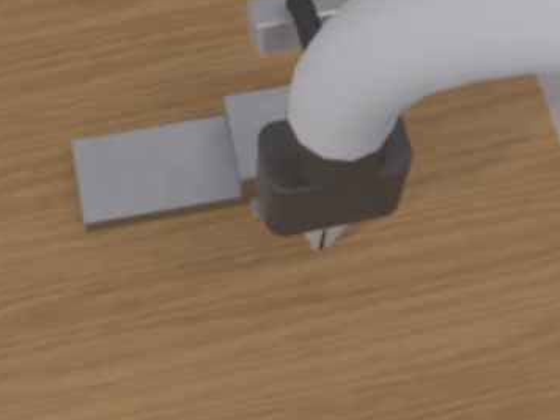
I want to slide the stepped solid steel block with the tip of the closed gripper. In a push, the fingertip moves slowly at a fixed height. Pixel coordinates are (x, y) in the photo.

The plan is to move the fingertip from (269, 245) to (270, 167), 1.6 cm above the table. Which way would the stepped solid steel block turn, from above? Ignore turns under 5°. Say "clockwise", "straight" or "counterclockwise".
counterclockwise
